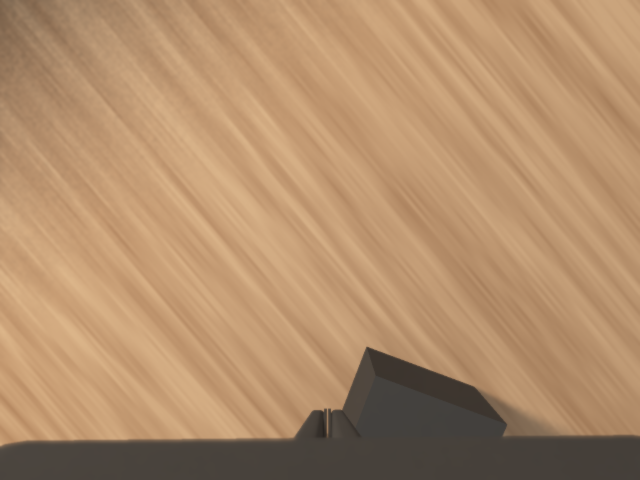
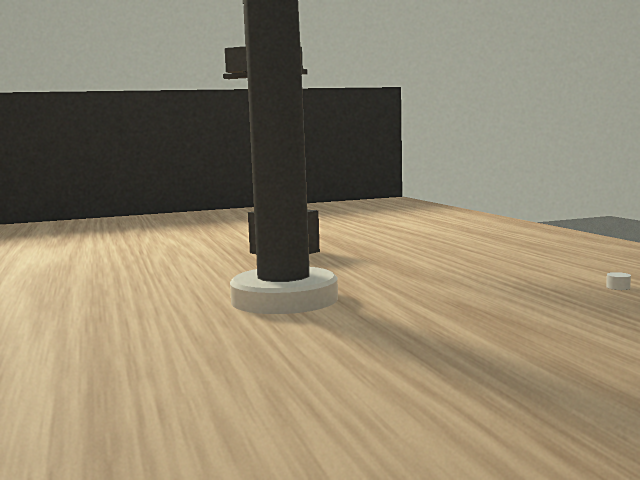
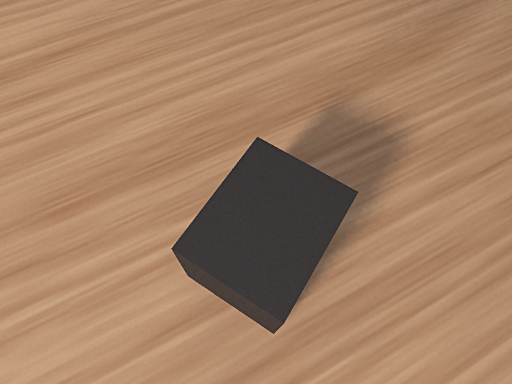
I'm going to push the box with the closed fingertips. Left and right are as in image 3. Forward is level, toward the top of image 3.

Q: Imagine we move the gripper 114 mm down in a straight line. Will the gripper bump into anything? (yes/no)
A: no
